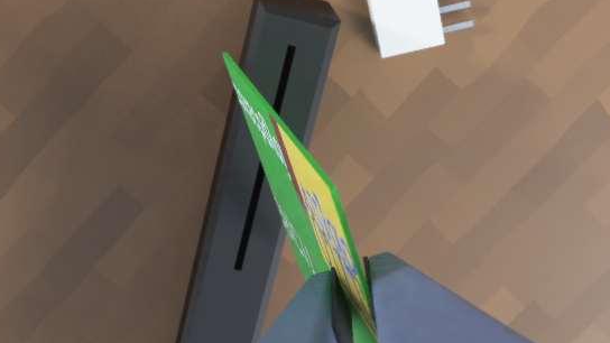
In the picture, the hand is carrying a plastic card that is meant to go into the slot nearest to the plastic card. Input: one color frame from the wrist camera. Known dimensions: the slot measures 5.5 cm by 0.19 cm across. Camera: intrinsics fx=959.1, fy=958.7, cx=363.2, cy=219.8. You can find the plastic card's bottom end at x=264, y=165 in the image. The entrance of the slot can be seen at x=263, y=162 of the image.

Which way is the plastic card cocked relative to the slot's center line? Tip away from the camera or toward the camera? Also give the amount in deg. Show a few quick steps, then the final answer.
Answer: Tip at x=264, y=165
50 mm back along its center line: x=322, y=253
If it were straight, that would be at x=270, y=248
The difference has a component of 11.0 px away from the camera
At about 5.32 px/mm, that's 11.0 / 5.32 = 2.1 mm
Its tail end leans asin(2.1 / 50) = 2° that way, so its tip points toward the camera
=> Toward, 2 deg
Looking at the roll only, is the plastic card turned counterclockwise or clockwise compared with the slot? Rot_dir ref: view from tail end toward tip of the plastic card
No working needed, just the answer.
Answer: Counterclockwise
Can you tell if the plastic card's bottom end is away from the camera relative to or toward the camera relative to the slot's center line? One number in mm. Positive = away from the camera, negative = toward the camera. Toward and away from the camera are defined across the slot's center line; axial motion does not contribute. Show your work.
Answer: Tip at x=264, y=165, slot at x=263, y=162
Gap along the axis ≈ 7.0 mm
Pushed straight in, it lands at x=264, y=157
Its miss has a component of 5.0 px toward the camera
Scale that way ≈ 4.2 px/mm
Offset = 5.0 / 4.2 = 1.2 mm
=> -1.2
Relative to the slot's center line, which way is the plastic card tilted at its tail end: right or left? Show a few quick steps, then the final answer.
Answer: Tip at x=264, y=165
50 mm back along its center line: x=322, y=253
If it were straight, that would be at x=270, y=248
The difference has a component of 51.3 px right
At about 5.74 px/mm, that's 51.3 / 5.74 = 8.9 mm
Its tail end leans asin(8.9 / 50) = 10° that way, so its tip points left
=> Right
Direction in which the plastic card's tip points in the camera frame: [-0.29, -0.36, 0.89]
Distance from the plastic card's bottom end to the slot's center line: 1.2 mm
